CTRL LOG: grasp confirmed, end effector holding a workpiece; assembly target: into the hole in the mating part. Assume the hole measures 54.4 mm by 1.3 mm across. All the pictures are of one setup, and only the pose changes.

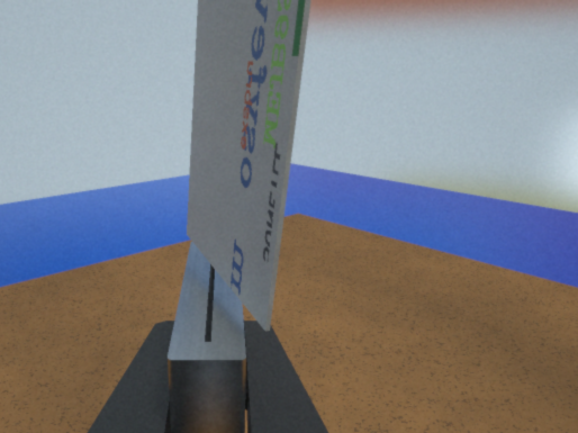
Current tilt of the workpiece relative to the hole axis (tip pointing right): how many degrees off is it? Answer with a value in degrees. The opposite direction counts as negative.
-4

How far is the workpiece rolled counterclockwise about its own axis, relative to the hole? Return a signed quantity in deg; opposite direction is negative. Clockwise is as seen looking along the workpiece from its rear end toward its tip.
+19
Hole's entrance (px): (211, 285)

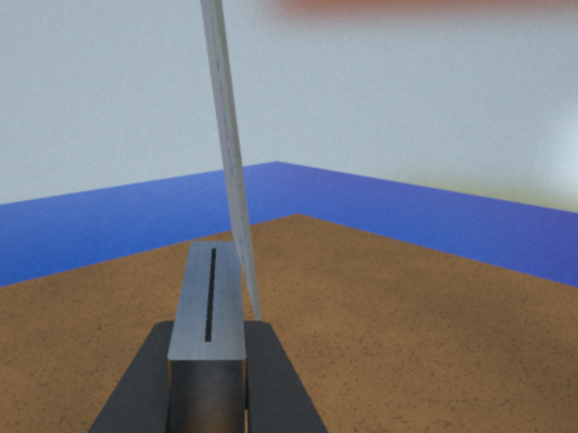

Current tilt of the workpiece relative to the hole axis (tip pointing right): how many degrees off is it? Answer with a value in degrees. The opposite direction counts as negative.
+8

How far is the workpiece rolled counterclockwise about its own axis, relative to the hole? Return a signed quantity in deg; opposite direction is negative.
+4
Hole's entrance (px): (211, 285)
